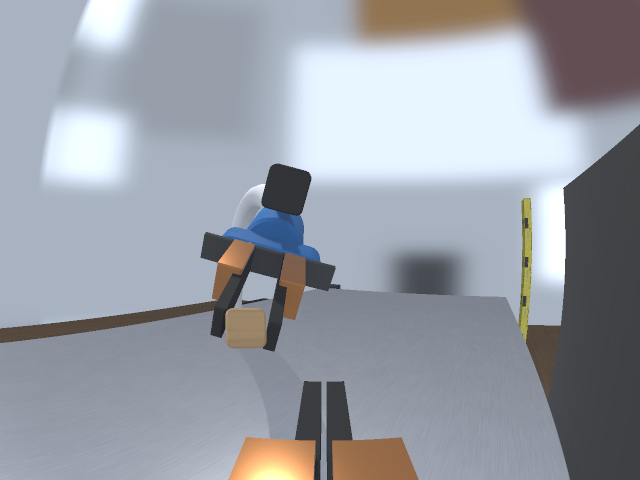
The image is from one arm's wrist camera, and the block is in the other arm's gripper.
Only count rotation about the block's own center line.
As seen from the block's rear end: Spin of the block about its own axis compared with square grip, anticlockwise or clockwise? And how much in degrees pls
clockwise, 15 deg

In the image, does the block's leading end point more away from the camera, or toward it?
toward

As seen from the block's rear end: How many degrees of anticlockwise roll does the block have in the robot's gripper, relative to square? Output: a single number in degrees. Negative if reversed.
-15
